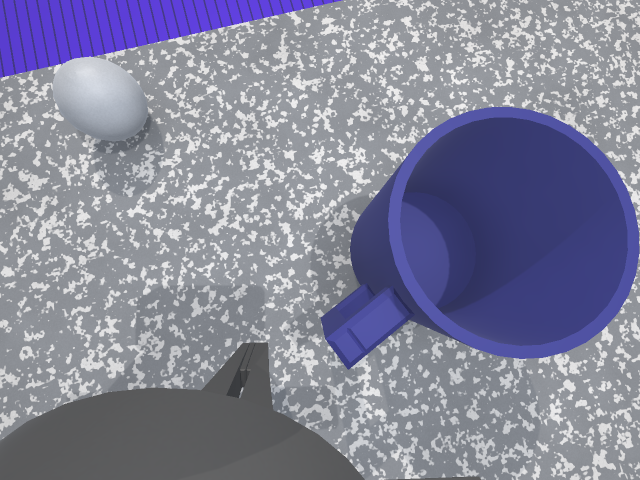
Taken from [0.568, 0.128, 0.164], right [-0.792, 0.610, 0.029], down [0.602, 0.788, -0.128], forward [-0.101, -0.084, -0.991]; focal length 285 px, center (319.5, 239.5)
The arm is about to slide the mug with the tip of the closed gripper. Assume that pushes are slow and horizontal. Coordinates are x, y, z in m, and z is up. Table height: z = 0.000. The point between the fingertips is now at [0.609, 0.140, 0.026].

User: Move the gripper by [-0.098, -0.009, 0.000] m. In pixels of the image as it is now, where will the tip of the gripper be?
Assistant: [405, 210]

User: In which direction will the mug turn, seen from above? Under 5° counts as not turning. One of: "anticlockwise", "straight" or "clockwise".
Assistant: clockwise

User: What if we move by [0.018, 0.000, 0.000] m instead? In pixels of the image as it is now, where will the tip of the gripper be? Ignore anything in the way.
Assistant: [224, 375]

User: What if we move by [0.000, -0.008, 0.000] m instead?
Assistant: [246, 336]

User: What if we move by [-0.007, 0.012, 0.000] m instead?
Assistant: [283, 361]
